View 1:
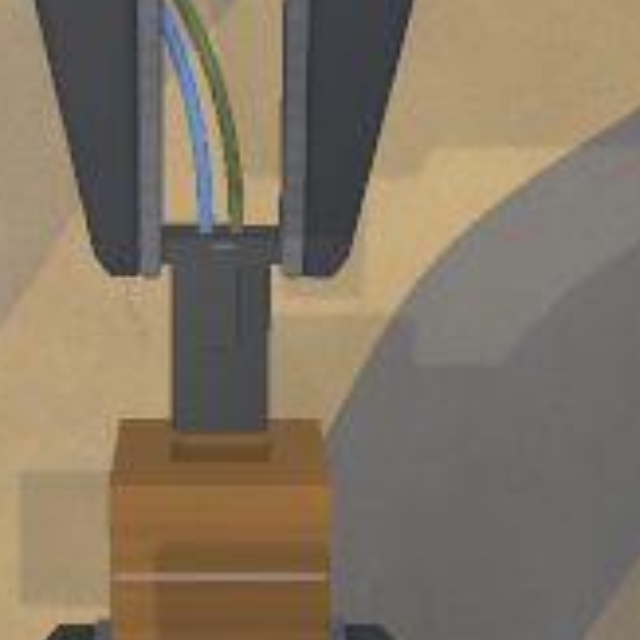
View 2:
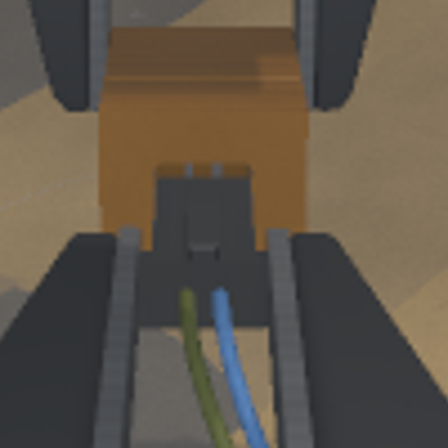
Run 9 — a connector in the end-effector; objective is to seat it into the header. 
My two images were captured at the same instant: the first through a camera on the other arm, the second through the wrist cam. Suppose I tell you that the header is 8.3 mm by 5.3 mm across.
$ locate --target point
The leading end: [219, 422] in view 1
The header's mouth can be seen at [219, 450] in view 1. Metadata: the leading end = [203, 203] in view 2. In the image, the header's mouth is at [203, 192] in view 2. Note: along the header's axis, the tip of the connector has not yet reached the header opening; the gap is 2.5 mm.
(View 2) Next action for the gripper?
It's lined up and straight, so guide it straight in.
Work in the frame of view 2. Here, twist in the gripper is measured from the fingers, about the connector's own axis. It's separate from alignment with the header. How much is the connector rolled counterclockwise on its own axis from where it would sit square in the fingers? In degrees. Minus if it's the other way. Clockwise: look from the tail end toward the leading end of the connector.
0
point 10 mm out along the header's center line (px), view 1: [219, 337]
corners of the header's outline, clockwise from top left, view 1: [171, 438], [267, 438], [270, 462], [169, 462]
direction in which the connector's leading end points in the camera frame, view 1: [-0.01, 0.96, 0.27]
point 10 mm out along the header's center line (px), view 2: [204, 244]
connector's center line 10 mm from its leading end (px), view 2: [203, 257]
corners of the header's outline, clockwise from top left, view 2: [154, 163], [252, 163], [251, 221], [155, 221]
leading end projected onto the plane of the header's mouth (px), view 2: [203, 191]
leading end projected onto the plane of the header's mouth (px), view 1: [219, 450]
